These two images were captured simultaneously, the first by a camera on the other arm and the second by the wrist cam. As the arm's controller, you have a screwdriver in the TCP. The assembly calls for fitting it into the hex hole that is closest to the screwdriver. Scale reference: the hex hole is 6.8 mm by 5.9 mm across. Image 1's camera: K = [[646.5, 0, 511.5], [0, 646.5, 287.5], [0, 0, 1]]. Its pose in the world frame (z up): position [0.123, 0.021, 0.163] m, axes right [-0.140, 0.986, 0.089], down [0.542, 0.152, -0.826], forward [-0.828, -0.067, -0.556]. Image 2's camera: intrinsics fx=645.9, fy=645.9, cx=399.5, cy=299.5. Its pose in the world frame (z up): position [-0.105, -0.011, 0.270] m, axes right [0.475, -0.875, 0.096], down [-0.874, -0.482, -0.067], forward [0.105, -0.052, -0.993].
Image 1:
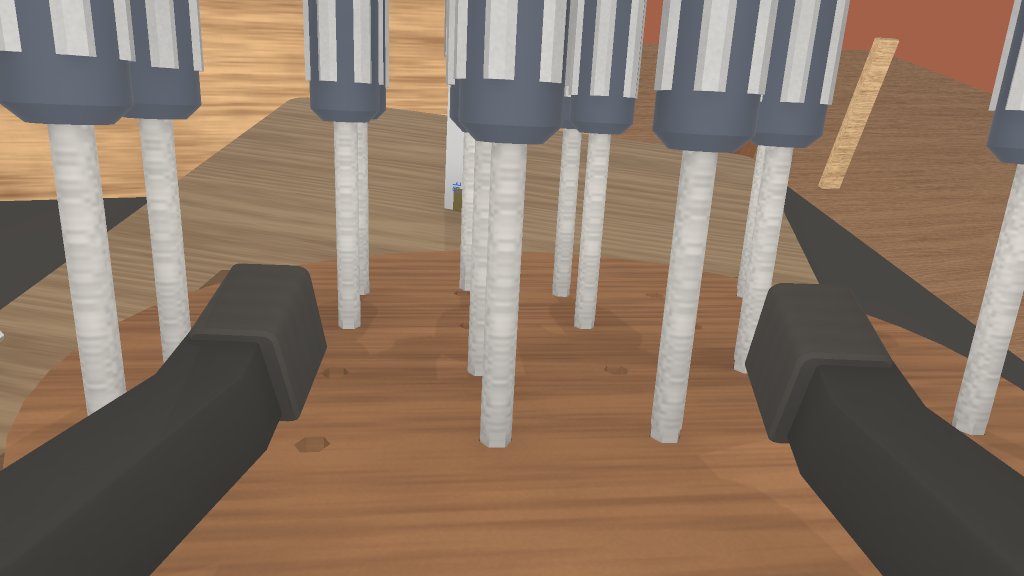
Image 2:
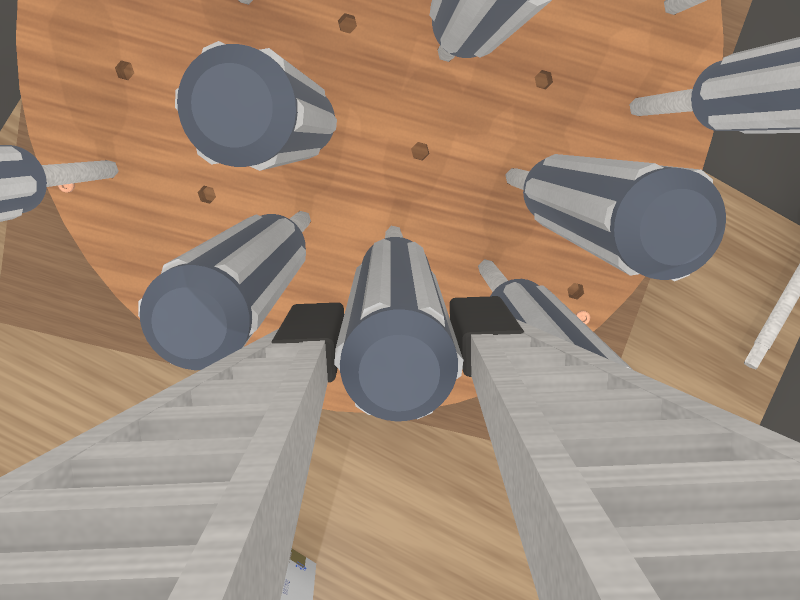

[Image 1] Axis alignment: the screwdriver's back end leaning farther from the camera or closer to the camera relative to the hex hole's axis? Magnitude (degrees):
0°
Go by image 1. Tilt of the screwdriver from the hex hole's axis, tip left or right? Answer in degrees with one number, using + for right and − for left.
0
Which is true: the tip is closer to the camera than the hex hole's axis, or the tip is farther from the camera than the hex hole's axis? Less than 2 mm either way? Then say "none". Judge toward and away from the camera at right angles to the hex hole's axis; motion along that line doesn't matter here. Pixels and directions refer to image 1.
closer
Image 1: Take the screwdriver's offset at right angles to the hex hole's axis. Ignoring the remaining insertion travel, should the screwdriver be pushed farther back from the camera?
Yes.
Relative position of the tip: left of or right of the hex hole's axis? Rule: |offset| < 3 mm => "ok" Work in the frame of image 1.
ok
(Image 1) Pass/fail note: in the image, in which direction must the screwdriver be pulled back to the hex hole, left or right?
Left
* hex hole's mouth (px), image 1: (462,293)
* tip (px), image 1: (468,289)
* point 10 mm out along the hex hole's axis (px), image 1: (463,266)
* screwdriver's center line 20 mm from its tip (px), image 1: (470,232)
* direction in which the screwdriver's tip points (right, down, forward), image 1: [-0.05, 0.96, 0.27]
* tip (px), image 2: (393,233)
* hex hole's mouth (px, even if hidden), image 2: (395,244)
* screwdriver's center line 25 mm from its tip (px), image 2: (394,244)
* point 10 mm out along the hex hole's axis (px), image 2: (395,248)
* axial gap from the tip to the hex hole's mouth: 2.7 mm
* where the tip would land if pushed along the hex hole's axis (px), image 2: (393,232)
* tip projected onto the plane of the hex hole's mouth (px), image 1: (468,296)
